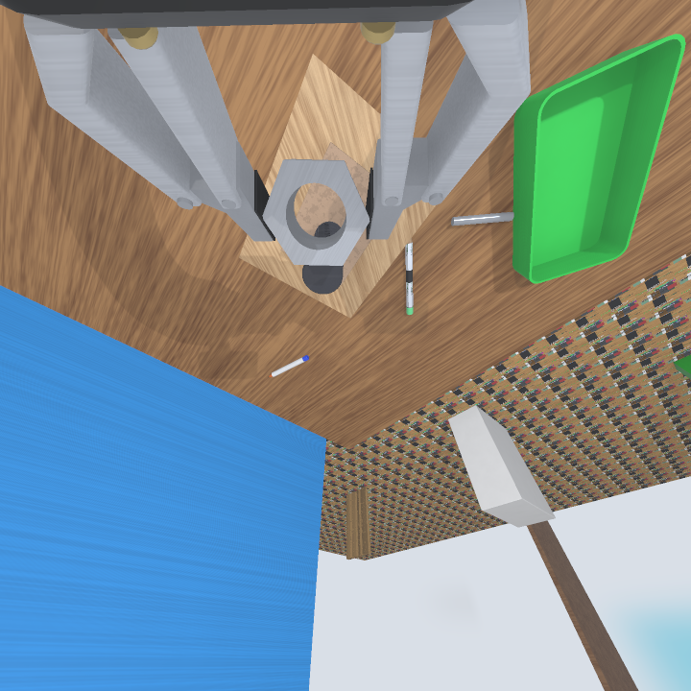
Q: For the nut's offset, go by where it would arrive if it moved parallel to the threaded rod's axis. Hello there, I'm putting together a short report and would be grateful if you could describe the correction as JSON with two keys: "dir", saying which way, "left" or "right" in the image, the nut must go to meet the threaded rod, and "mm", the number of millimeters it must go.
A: {"dir": "right", "mm": 9}

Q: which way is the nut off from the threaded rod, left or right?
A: left

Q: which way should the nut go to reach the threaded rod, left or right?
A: right

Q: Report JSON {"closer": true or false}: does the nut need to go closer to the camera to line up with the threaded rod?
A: {"closer": false}
